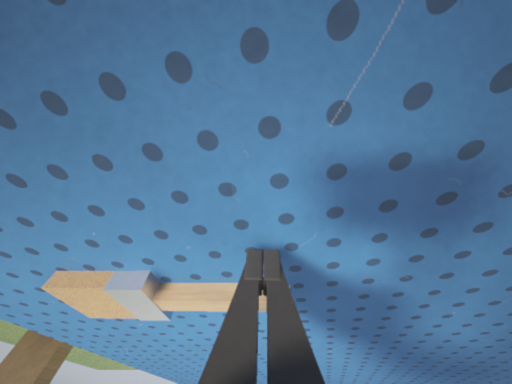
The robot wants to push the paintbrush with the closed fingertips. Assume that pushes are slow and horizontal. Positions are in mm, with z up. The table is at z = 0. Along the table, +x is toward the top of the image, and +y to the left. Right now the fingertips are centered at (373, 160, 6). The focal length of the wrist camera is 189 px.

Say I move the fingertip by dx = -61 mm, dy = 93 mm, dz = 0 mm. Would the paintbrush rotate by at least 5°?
No.

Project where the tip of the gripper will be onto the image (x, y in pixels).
(141, 299)

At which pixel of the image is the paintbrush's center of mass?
(154, 297)

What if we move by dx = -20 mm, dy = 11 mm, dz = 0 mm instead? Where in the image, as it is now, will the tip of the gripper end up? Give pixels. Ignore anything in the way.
(244, 275)
